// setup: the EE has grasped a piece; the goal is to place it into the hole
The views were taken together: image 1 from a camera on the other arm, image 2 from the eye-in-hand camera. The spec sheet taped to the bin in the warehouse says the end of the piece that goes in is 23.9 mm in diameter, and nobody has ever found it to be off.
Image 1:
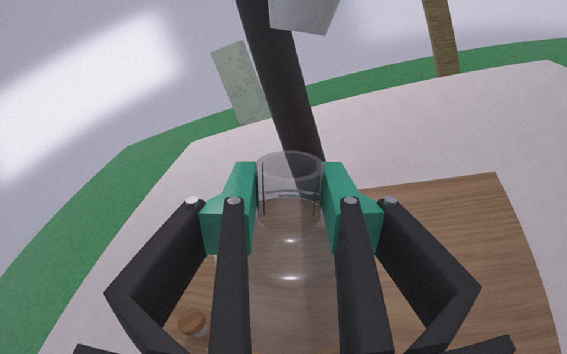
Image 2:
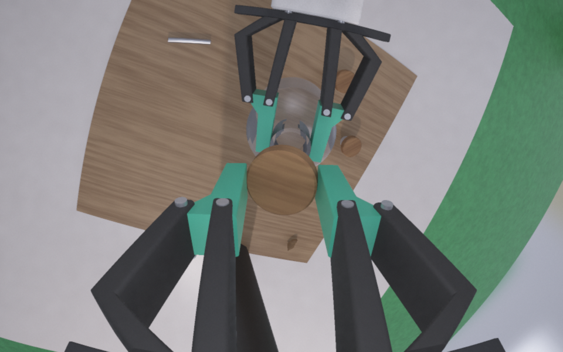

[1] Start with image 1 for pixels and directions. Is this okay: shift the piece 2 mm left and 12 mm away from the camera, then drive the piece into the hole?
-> No. Tilt the piece's back end 8° left, pivoting on its leading end. Then make that move, and push it straight in.

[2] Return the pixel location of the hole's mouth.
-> x=289, y=164

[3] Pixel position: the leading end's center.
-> x=297, y=31

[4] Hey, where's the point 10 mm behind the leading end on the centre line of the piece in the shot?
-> x=302, y=3

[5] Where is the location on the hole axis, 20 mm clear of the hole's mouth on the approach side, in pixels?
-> x=290, y=120

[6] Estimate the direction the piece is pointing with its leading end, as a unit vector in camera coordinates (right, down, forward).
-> [-0.14, 0.87, 0.47]

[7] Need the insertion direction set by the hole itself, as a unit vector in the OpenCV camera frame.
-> [-0.01, 0.88, 0.48]

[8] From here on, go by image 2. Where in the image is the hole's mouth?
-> x=290, y=147

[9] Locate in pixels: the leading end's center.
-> x=289, y=163

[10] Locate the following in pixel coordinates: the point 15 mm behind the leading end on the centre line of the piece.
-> x=284, y=175

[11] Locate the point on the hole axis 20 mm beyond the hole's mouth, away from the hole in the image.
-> x=289, y=158

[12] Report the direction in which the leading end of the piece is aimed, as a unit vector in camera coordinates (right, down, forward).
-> [0.18, -0.42, 0.89]

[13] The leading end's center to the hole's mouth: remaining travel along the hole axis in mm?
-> 56 mm

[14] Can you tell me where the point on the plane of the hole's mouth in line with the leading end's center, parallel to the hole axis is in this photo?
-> x=291, y=131

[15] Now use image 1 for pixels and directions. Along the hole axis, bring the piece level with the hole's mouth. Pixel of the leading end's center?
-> x=294, y=178

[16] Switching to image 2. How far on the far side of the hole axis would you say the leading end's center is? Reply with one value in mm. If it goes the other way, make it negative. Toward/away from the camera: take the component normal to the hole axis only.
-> -12

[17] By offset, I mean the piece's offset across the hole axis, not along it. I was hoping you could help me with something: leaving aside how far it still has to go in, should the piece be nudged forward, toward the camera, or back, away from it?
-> back
